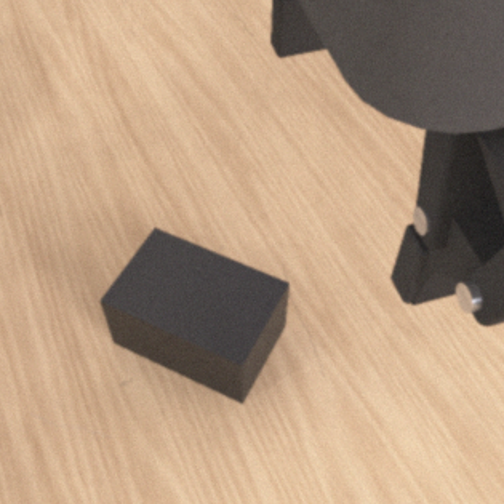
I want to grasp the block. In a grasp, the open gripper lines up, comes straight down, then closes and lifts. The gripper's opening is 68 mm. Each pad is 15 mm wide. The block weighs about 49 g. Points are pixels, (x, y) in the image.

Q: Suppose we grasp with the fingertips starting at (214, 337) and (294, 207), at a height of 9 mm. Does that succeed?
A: No
